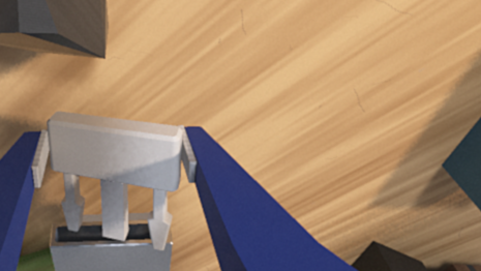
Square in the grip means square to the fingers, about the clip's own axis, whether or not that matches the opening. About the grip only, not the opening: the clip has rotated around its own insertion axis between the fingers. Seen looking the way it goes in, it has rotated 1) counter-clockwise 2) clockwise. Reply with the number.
2

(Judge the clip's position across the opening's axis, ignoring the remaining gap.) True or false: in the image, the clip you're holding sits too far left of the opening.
False

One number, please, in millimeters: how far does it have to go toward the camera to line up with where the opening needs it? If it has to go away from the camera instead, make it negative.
-1.9 mm

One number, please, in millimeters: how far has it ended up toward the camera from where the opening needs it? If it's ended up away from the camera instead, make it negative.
+1.9 mm

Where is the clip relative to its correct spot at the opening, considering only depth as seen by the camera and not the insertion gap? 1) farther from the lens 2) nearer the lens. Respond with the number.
2

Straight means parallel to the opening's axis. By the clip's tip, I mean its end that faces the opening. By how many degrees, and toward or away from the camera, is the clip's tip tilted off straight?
15.0 degrees, toward the camera.

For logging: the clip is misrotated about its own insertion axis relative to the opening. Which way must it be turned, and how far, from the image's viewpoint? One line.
counterclockwise 18.6 degrees

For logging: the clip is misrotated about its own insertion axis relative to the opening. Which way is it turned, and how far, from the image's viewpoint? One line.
clockwise 18.6 degrees
